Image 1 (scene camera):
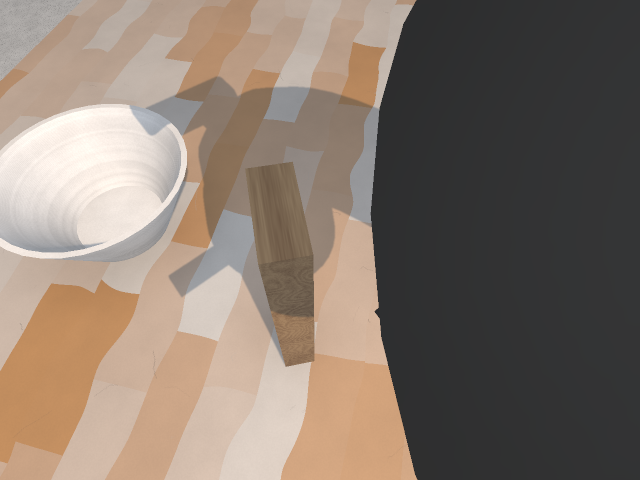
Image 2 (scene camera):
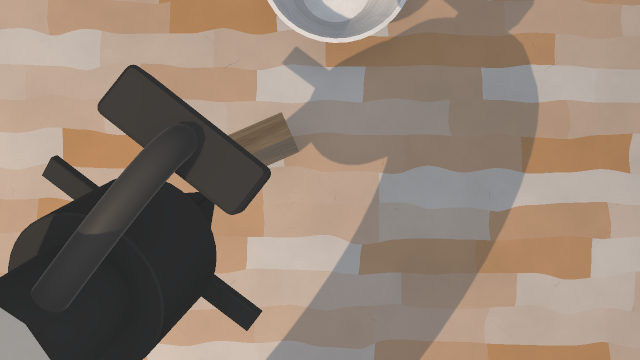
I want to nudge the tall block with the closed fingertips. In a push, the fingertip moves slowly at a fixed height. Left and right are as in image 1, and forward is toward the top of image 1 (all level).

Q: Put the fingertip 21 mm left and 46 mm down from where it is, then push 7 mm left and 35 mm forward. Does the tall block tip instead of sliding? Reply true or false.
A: true
